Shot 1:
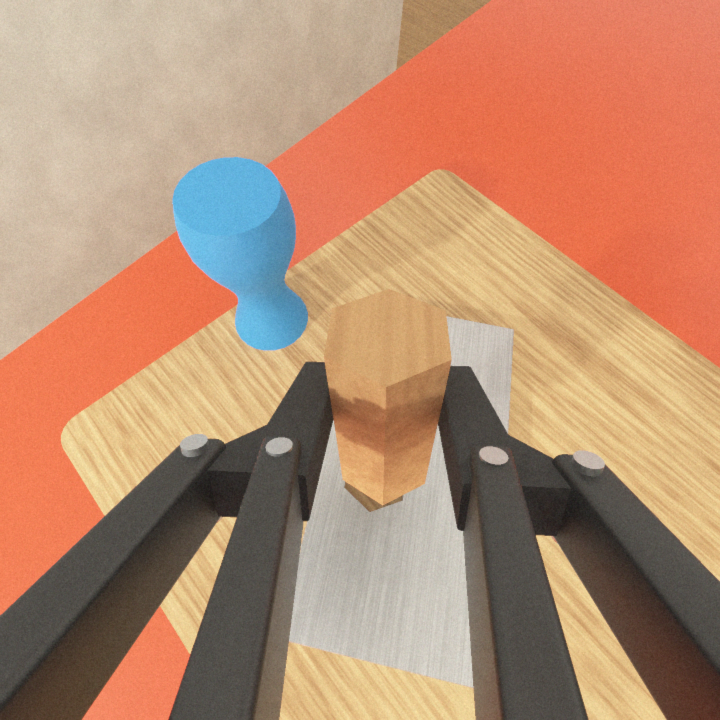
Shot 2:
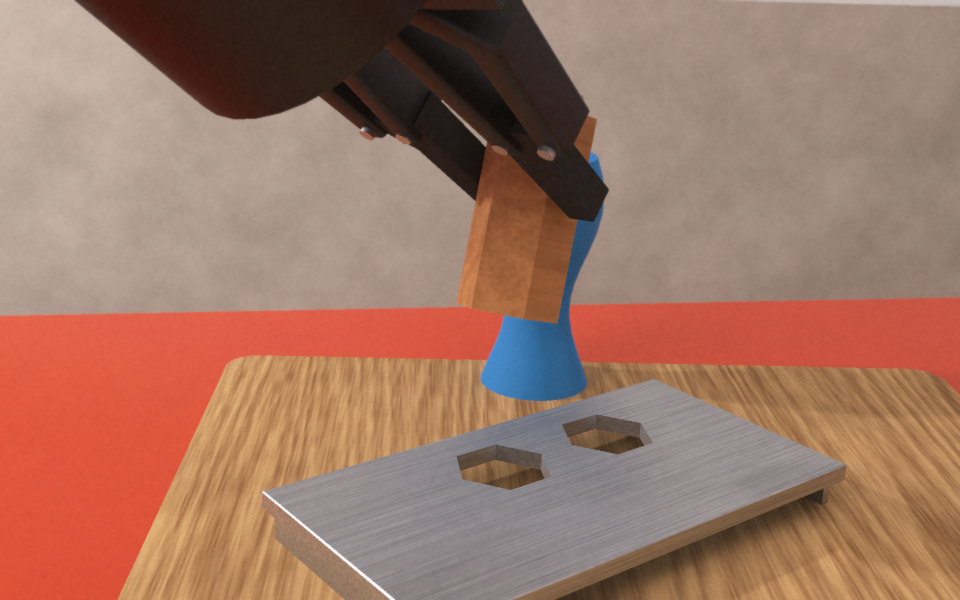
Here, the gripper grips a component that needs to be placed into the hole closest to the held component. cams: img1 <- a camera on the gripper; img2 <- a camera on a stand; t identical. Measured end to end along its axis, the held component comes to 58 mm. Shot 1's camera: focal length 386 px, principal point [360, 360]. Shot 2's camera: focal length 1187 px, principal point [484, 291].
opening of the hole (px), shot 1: [376, 476]
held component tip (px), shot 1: [384, 460]
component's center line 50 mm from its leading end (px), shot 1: [387, 357]
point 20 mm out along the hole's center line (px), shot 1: [379, 469]
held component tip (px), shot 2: [506, 313]
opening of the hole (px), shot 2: [503, 466]
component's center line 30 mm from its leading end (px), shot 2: [526, 209]
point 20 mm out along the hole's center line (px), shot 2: [505, 404]
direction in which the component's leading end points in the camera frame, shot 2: [-0.19, 0.98, 0.03]
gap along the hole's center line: 47.9 mm
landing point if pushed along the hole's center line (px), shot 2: [499, 466]
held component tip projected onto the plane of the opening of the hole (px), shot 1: [374, 478]
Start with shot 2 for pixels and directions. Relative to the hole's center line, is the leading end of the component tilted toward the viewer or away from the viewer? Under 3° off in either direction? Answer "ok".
toward
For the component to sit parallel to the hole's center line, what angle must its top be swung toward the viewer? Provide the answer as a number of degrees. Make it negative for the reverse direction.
16
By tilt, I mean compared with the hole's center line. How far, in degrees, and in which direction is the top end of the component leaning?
8° to the right
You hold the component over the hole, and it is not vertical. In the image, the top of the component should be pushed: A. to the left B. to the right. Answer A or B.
A
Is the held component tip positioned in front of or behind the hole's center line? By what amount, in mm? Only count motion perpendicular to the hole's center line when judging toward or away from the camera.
in front, 0.2 mm
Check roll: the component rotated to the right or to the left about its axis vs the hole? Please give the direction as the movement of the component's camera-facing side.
right
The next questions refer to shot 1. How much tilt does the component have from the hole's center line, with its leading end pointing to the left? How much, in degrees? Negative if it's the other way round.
-3
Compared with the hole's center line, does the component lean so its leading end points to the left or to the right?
right
